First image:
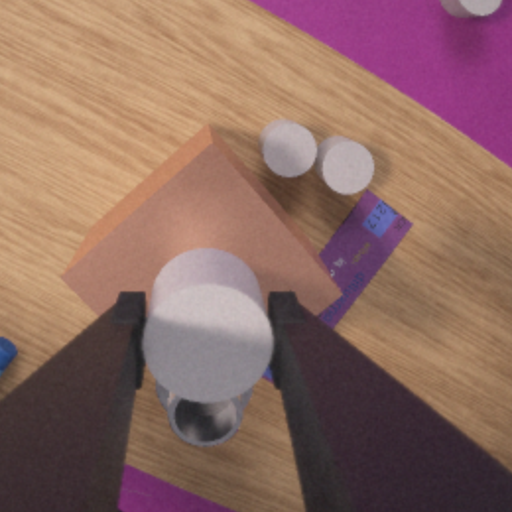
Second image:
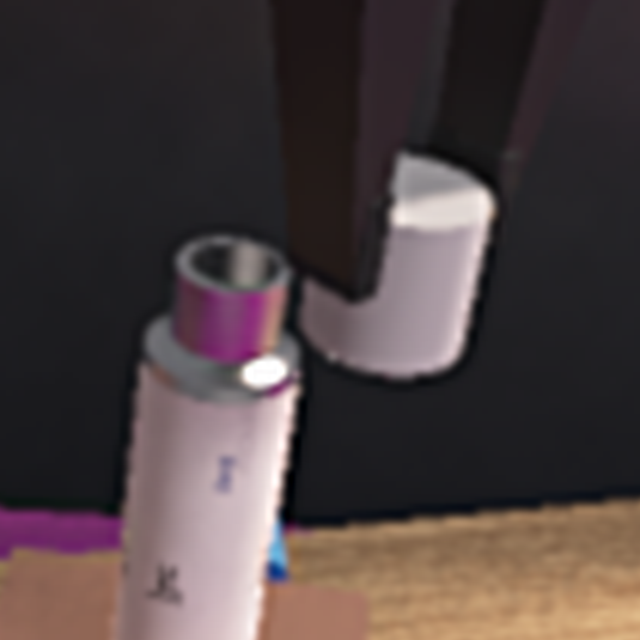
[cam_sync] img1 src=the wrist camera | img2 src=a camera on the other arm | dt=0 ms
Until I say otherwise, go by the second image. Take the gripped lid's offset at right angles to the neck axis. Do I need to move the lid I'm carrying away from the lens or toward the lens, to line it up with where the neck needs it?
I need to move it away from the lens.

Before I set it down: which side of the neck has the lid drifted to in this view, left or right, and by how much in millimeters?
Right, 27.5 millimeters

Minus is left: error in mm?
27.5 mm
